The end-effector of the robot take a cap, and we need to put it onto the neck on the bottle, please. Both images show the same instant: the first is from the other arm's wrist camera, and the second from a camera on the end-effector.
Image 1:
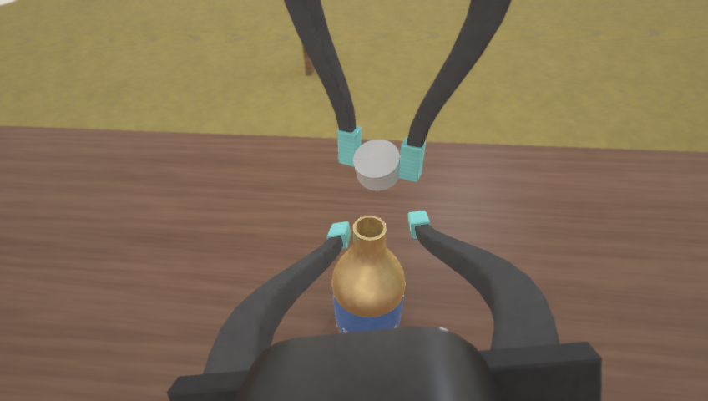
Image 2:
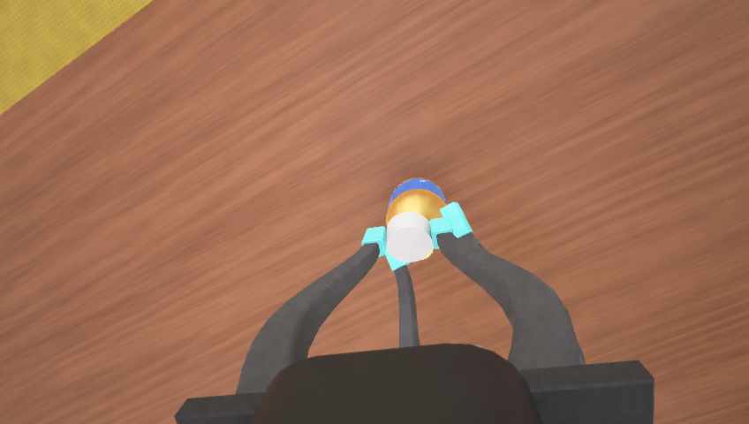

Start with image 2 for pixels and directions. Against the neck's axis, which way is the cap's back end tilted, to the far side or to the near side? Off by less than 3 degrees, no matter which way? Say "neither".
Far side

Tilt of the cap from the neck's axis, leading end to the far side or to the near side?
Near side

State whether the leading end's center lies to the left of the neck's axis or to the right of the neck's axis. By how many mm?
Left, 6 mm

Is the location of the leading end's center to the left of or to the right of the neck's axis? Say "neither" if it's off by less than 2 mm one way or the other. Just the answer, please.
Left

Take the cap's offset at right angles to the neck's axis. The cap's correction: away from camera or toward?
Away from the camera.

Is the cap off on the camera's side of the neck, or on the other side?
the camera's side

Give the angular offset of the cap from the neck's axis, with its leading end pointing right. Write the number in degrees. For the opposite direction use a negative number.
-2
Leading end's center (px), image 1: (378, 172)
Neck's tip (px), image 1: (369, 227)
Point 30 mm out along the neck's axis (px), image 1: (370, 184)
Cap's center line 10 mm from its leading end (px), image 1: (376, 161)
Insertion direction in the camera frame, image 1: [0.02, 0.73, 0.68]
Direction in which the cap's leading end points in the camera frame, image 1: [0.18, 0.46, 0.87]
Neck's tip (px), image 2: (418, 246)
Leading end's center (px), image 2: (408, 229)
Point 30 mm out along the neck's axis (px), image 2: (419, 267)
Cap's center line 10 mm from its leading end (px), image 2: (409, 241)
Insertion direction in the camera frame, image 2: [0.10, -0.28, 0.96]
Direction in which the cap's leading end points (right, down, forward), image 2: [0.04, -0.59, 0.80]
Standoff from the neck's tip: 23 mm
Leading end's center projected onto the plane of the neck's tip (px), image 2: (409, 216)
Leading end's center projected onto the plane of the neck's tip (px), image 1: (377, 203)
